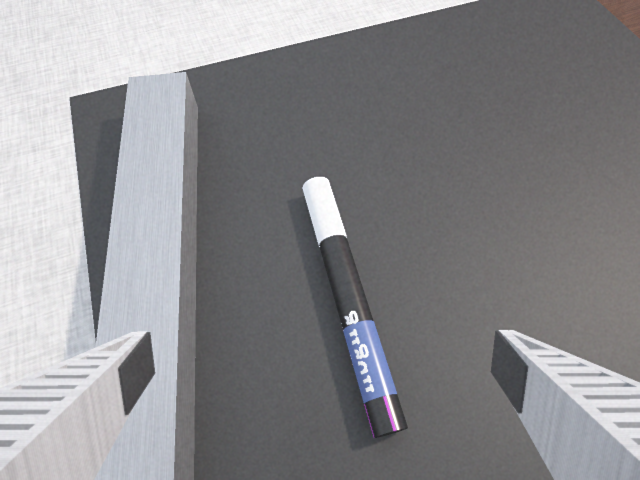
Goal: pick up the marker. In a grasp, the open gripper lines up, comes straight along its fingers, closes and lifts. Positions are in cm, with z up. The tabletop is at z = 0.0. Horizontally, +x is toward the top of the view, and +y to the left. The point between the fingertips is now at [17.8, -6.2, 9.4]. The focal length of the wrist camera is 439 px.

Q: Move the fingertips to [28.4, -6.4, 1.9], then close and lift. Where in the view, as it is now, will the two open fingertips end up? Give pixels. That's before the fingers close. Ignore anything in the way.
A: [239, 199] and [415, 198]

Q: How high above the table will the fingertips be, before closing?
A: 1.9 cm

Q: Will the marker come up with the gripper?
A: No

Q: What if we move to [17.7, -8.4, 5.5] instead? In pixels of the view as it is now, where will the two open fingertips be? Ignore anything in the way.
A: [249, 384] and [517, 384]

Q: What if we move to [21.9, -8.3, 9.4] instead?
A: [238, 230] and [532, 229]

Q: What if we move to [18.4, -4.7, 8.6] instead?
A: [118, 342] and [433, 340]
